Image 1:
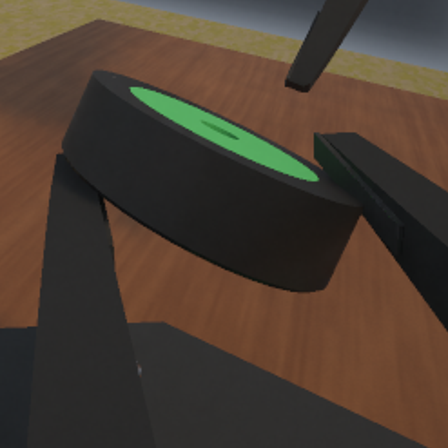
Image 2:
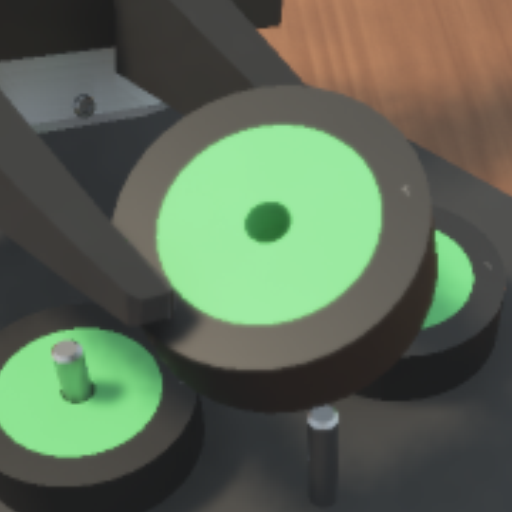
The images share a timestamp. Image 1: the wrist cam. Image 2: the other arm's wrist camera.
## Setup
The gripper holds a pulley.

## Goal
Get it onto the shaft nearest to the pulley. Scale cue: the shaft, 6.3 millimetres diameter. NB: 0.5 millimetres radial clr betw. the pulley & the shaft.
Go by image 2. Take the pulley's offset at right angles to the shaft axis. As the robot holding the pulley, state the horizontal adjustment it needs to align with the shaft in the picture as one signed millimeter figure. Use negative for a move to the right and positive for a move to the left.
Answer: -6 mm
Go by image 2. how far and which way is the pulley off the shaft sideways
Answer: 6 mm left
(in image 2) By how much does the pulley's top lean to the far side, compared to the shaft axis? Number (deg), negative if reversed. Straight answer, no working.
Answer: -14.0
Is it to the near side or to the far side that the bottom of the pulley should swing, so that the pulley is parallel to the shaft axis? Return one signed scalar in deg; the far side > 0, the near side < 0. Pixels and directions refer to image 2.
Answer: -14.0
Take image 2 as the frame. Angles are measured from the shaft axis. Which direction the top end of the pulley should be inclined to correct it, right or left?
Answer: It should be inclined to the right.
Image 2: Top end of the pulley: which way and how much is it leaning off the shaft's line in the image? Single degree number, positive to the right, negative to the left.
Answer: -9.6°
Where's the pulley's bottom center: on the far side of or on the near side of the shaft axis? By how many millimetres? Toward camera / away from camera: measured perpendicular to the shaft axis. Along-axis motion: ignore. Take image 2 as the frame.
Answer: 0 mm
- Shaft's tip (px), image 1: [125, 361]
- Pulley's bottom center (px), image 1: [185, 206]
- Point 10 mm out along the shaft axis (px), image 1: [134, 316]
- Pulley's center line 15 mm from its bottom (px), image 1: [218, 132]
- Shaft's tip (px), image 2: [322, 413]
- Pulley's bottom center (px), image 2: [287, 277]
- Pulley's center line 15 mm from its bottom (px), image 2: [268, 223]
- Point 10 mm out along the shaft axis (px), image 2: [322, 379]
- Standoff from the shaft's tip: 35 mm
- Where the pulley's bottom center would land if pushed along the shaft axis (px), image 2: [294, 415]
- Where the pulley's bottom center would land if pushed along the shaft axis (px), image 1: [152, 376]
